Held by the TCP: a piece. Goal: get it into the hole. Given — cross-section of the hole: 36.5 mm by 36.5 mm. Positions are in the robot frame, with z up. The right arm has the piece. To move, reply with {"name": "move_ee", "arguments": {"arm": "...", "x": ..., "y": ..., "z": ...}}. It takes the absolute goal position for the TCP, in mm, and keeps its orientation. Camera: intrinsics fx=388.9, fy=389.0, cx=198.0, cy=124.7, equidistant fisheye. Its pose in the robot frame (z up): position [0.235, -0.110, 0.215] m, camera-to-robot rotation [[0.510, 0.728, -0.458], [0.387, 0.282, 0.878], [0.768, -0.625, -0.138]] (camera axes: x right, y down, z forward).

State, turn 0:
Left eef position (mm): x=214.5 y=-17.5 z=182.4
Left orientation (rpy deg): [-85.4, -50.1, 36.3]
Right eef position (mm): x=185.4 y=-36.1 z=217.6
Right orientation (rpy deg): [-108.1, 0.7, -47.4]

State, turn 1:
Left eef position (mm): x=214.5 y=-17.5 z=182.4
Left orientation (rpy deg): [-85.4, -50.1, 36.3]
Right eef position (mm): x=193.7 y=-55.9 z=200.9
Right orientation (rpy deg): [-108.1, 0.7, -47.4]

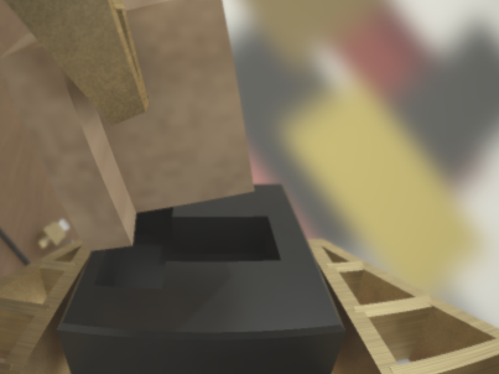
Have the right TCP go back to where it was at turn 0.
{"name": "move_ee", "arguments": {"arm": "right", "x": 185.4, "y": -36.1, "z": 217.6}}
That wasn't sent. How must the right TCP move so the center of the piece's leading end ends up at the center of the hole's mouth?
{"name": "move_ee", "arguments": {"arm": "right", "x": 203.5, "y": -47.4, "z": 195.6}}
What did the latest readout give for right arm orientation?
[-108.1, 0.7, -47.4]
